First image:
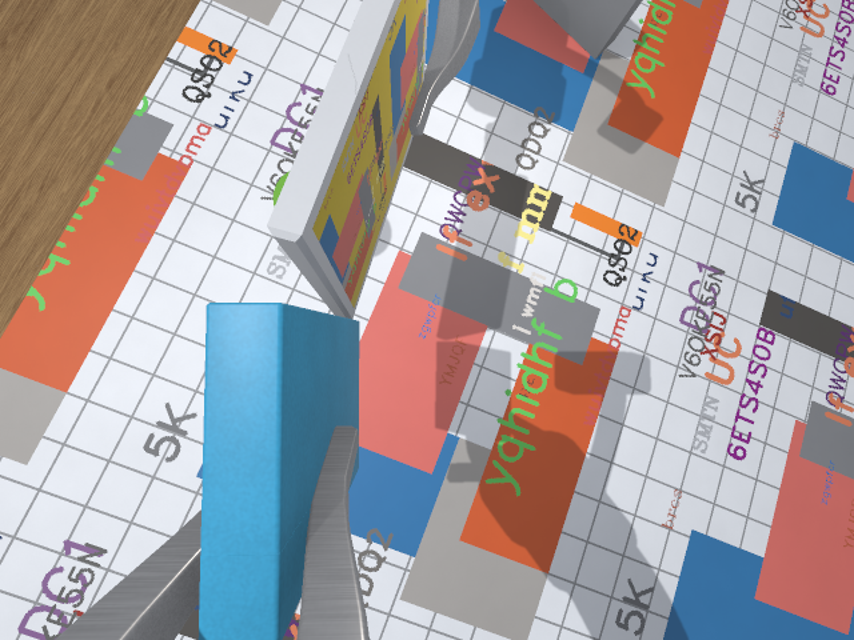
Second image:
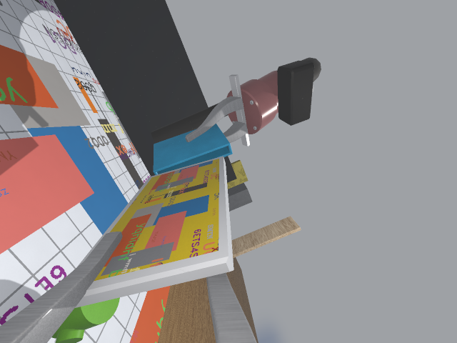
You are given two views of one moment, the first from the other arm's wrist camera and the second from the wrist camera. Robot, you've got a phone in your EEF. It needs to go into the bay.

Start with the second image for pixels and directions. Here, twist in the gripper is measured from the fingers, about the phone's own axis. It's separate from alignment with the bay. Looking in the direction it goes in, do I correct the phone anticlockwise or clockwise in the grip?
clockwise
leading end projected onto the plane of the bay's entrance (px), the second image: (186, 165)

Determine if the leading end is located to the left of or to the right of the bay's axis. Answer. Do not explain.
left

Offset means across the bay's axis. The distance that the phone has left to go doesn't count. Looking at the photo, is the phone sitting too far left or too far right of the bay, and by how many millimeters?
Too far left, 8.3 mm
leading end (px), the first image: (322, 291)
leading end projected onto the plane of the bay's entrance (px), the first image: (321, 316)
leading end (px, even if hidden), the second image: (187, 169)

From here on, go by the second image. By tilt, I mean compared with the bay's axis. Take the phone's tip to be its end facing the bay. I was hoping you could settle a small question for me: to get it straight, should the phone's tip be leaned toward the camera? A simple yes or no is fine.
Yes

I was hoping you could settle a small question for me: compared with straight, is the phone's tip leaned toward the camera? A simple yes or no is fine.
No
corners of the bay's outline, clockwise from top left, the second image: (156, 172), (228, 146), (230, 153), (160, 178)
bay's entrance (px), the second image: (194, 162)
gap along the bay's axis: 7.7 mm

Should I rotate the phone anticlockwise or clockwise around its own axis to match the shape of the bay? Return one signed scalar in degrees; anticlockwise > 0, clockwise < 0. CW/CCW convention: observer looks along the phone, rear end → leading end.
-0.5

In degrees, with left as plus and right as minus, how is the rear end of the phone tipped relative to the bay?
+13.4°
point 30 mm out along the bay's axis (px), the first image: (314, 210)
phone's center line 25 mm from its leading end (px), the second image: (182, 181)
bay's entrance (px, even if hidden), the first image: (312, 315)
